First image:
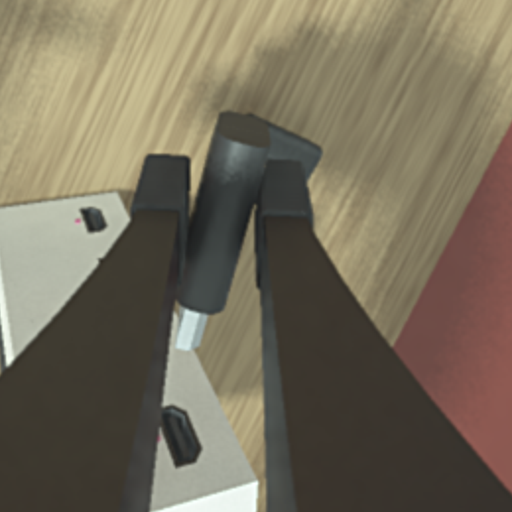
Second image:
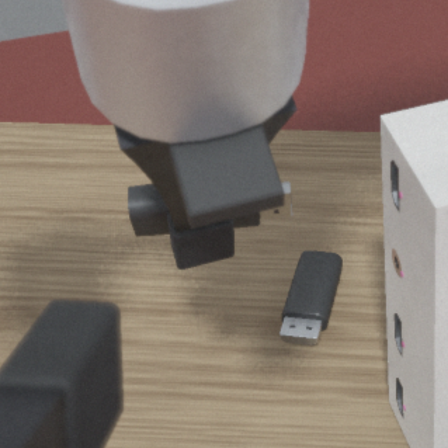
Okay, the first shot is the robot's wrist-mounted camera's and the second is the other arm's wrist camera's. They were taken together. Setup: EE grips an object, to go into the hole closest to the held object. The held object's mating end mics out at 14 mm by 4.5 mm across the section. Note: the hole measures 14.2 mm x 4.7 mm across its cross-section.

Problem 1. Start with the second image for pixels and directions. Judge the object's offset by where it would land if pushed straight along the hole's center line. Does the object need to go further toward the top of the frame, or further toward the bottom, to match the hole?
Further toward the bottom

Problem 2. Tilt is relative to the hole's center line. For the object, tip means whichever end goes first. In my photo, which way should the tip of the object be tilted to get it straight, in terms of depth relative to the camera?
Away from the camera

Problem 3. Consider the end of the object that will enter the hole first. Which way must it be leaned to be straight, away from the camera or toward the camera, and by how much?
Away from the camera, 9°

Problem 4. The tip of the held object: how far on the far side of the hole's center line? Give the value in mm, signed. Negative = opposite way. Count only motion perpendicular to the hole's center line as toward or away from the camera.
-3

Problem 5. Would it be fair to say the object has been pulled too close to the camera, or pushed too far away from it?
pulled

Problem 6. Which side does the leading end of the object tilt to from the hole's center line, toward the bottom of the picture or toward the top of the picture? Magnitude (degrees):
Down, 9°

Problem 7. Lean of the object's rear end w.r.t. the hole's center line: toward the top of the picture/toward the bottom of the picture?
Up

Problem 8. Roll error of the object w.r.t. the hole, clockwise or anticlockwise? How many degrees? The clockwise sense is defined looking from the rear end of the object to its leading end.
Clockwise, 22°

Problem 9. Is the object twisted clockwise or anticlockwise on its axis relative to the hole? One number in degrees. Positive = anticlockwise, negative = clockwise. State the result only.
-22

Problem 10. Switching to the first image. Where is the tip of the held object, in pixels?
(188, 328)

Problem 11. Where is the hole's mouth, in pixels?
(179, 433)

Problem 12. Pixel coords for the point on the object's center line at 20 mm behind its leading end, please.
(213, 237)

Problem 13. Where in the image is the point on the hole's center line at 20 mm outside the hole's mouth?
(181, 355)

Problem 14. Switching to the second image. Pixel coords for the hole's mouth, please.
(394, 184)

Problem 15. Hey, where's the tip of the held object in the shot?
(291, 197)

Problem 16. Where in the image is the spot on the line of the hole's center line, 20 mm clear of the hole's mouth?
(326, 200)

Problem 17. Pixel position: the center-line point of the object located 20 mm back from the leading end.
(216, 204)

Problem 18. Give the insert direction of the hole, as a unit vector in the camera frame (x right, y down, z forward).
[0.94, -0.23, 0.26]

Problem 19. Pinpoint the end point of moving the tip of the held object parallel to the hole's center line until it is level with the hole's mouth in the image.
(394, 172)

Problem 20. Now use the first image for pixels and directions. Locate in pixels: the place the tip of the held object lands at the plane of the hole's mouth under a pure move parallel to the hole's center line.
(184, 450)

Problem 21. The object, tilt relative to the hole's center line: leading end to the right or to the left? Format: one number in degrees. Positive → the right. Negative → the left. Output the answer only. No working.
-12

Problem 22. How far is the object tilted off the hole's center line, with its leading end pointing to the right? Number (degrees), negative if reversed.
-12

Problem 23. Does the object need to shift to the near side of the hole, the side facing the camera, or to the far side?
far

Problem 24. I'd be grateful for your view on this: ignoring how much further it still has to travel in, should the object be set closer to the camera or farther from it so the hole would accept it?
farther
